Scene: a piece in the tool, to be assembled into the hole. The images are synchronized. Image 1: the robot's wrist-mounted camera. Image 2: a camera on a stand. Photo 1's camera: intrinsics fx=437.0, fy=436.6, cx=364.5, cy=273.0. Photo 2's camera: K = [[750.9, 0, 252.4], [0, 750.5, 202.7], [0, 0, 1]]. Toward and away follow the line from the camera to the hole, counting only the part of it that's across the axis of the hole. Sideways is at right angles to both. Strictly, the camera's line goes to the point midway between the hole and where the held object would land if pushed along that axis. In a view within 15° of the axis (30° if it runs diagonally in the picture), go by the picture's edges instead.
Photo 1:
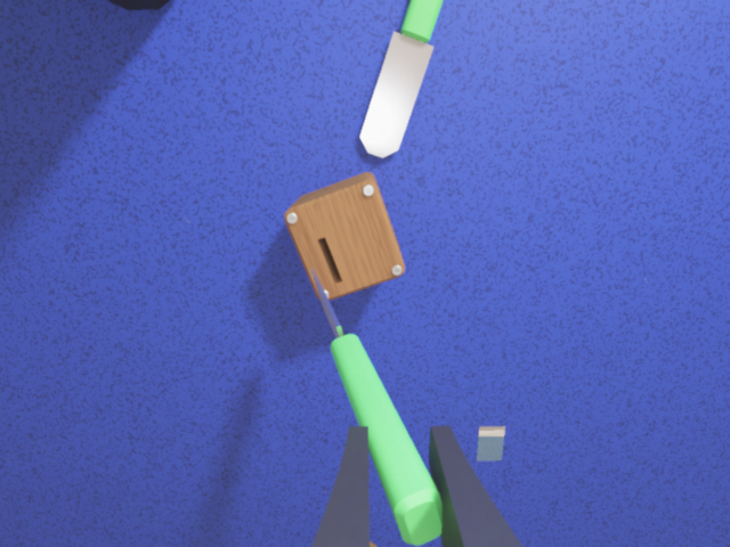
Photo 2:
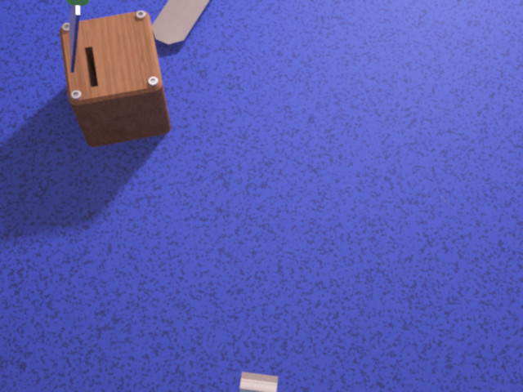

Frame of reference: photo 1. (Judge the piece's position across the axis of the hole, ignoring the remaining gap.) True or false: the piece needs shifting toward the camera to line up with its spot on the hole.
True

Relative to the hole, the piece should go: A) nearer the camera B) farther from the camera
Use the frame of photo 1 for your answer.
A

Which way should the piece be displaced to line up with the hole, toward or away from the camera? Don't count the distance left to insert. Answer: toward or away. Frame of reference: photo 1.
toward

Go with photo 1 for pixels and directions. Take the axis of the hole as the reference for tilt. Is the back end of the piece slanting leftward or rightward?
It slants rightward.

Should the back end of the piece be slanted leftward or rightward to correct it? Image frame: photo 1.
It should be slanted leftward.

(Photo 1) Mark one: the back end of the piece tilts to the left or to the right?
right

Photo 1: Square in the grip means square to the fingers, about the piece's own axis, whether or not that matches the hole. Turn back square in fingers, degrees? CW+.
+14°

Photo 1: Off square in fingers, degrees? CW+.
-14°

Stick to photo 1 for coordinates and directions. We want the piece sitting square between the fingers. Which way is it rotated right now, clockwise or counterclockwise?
Right now it's rotated counterclockwise, by 14°.

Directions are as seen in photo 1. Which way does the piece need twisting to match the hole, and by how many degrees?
Counterclockwise, 5°

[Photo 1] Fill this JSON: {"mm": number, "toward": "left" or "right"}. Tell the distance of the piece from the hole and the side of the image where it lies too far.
{"mm": 4.3, "toward": "left"}
